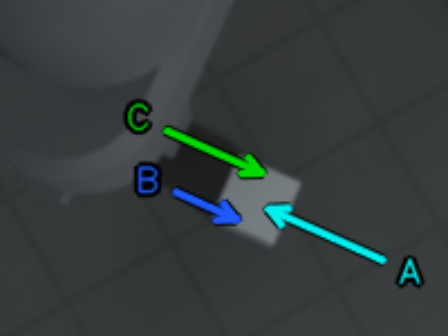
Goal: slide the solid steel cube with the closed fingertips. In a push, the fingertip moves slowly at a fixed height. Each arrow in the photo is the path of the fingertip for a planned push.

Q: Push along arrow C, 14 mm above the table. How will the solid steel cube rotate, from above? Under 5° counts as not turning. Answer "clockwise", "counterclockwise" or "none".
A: clockwise
